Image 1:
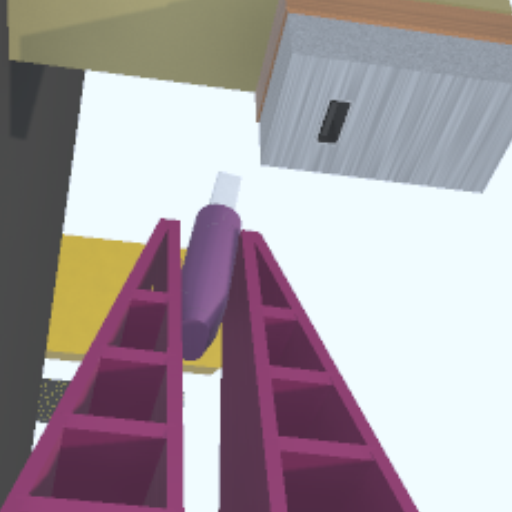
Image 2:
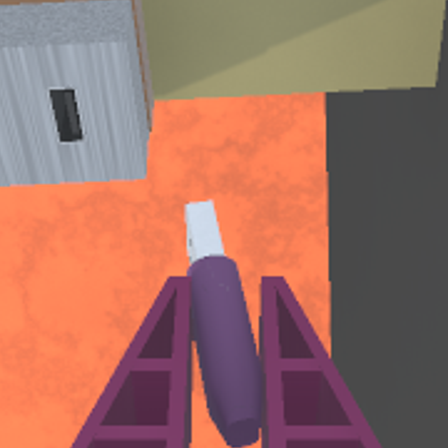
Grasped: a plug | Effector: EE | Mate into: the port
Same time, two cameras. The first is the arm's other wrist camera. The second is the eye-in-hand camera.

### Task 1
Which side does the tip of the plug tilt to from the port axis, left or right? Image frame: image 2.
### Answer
Left

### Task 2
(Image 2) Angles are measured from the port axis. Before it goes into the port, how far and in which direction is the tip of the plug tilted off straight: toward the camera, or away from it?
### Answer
7° toward the camera

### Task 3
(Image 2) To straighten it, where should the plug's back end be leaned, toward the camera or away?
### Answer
It should be leaned toward the camera.

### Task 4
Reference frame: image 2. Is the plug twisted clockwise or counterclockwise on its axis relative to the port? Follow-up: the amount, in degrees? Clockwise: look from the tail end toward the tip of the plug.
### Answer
Clockwise, 3 degrees

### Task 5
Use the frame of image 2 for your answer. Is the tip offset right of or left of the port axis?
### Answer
Right

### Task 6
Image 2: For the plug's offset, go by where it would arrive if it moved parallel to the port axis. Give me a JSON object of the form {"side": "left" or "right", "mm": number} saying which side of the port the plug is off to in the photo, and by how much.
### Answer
{"side": "right", "mm": 25.2}
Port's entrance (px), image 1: (333, 122)
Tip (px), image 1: (222, 198)
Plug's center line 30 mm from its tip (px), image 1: (199, 301)
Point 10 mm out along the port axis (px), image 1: (337, 152)
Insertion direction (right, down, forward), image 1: [0.02, -0.71, 0.70]
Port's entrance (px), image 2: (66, 115)
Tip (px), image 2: (199, 224)
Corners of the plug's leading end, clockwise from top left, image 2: (185, 202), (212, 199), (212, 244), (186, 247)
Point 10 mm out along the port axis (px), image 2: (60, 148)
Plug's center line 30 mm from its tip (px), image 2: (231, 378)
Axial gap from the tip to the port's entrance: 30.0 mm
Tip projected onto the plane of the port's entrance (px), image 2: (200, 117)
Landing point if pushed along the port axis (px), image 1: (222, 100)

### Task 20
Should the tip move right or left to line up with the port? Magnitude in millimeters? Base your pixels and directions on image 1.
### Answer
Right, 23.8 mm

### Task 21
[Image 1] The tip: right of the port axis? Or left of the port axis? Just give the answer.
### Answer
Left
